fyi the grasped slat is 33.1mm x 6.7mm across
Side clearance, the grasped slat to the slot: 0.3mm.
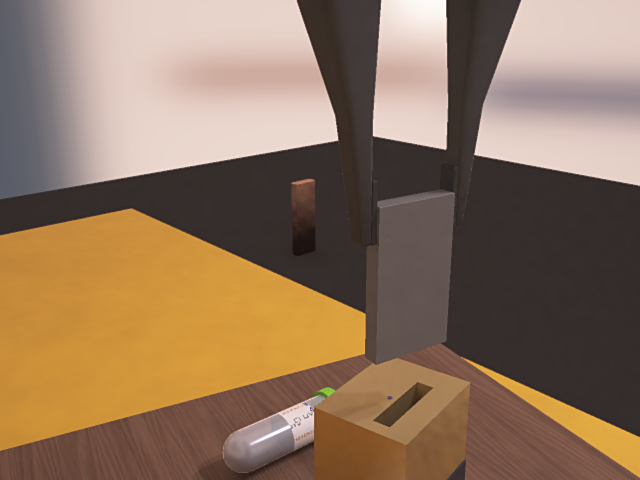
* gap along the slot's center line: 24.1 mm
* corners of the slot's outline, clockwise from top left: (372, 420), (417, 382), (433, 387), (389, 427)
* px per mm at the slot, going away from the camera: 1.4
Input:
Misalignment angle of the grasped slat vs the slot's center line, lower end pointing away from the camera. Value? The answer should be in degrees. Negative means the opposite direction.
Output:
0
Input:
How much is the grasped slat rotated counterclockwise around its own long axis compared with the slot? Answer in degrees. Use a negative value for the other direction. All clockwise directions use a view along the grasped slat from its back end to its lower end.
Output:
-21
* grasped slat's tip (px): (406, 349)
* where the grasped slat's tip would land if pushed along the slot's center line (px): (404, 406)
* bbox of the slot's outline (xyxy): [372, 382, 433, 427]
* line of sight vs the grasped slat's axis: 62 degrees
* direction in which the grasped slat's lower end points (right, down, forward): [0.01, 0.95, 0.32]
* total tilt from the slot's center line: 0 degrees
